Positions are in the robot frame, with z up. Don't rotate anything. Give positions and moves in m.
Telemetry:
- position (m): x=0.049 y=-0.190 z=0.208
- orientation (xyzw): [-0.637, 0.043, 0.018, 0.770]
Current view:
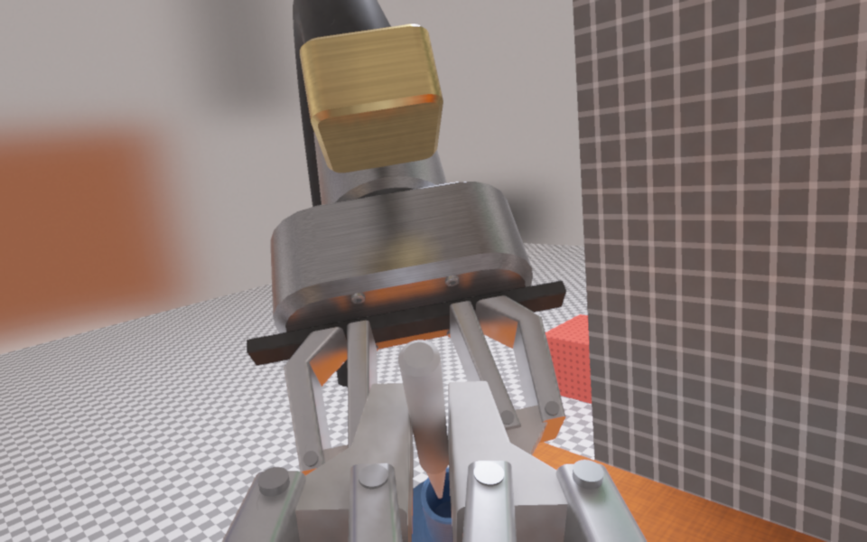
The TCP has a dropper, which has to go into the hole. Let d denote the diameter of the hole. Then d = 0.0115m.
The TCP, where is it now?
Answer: x=0.049 y=-0.190 z=0.208

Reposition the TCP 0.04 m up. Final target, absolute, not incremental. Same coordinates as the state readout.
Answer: x=0.049 y=-0.190 z=0.248
